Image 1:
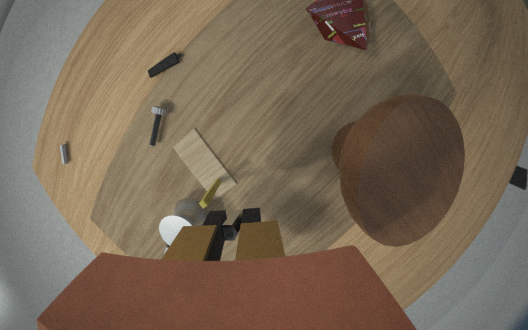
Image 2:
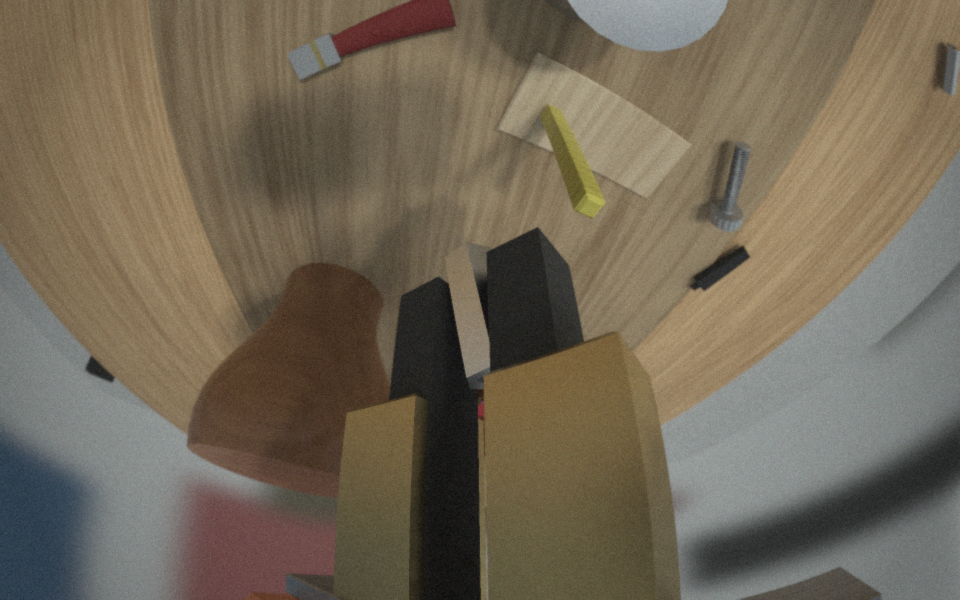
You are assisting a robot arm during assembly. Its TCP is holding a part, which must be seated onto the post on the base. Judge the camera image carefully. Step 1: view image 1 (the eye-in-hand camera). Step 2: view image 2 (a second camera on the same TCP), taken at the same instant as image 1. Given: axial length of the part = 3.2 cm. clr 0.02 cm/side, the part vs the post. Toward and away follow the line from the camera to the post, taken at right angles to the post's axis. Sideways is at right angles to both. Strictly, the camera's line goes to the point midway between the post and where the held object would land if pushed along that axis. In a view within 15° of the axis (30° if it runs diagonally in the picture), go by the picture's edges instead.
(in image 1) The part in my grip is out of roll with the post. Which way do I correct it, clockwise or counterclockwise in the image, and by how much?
Counterclockwise, by 31°.

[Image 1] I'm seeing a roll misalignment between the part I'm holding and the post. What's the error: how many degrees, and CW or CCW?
31° CW

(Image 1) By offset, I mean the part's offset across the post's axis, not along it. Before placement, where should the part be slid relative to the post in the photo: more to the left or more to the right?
It should be slid more to the left.

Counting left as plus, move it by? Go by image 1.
31.6 mm

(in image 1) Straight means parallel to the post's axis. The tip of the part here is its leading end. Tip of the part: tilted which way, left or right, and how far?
10° to the right

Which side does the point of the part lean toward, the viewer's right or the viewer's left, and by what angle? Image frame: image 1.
The viewer's right, 10°

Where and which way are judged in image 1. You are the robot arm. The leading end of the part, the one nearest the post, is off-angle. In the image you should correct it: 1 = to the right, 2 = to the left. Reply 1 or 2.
2

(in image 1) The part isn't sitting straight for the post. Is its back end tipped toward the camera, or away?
Toward

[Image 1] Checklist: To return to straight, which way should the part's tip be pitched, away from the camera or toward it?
The tip should be pitched 5° toward the camera.

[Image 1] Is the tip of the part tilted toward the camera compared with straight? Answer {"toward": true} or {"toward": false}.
{"toward": false}
